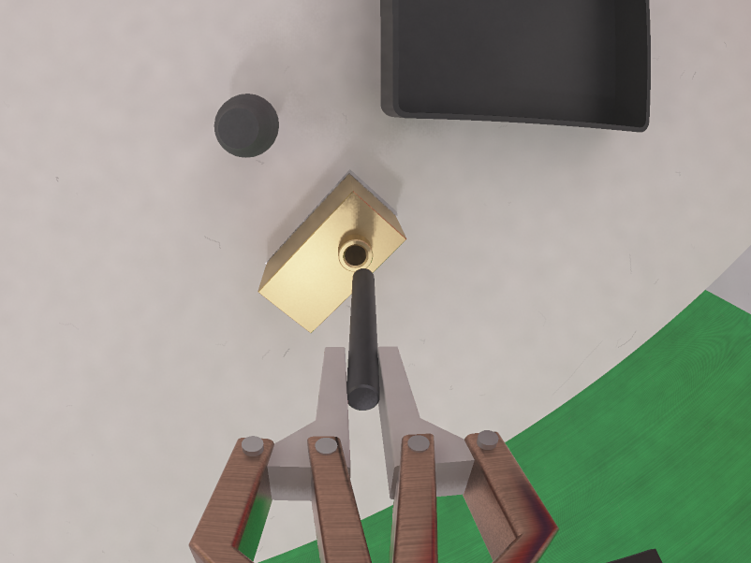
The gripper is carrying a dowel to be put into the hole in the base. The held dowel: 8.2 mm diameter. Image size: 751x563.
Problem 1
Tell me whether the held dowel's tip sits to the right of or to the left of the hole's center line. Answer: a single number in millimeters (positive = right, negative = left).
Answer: +2
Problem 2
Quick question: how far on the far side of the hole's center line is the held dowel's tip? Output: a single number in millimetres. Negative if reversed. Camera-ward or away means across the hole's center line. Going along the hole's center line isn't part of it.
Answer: +2
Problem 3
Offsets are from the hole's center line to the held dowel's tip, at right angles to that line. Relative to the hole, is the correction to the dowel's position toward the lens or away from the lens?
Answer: Toward the lens
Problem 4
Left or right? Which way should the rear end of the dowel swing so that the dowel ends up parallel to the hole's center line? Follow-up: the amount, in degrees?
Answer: 3.9° right
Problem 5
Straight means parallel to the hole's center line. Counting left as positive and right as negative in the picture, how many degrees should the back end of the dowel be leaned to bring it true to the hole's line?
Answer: -3.9°
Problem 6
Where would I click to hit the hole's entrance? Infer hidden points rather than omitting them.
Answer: [355, 256]
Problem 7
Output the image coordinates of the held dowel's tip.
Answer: [363, 277]
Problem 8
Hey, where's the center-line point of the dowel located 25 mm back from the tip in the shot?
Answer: [363, 308]
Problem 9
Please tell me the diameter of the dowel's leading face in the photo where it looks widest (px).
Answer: 19
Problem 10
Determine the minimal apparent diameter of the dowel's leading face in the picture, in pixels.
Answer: 17
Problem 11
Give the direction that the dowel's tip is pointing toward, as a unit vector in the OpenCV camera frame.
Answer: [0.07, -0.31, 0.95]
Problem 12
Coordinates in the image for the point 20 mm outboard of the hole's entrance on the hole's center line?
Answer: [358, 276]
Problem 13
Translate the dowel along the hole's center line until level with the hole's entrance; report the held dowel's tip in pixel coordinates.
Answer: [360, 260]
